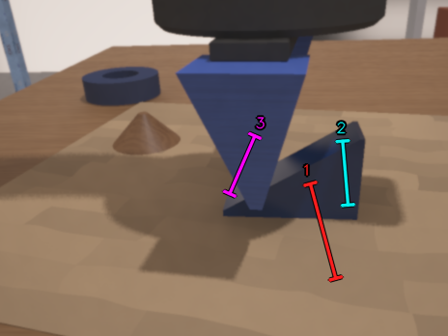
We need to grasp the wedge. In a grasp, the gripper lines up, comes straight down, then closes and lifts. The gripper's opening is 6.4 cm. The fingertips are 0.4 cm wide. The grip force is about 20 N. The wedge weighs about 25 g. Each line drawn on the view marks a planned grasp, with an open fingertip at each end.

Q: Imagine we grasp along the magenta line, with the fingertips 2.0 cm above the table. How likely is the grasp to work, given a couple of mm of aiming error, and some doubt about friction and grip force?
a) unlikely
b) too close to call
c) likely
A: a
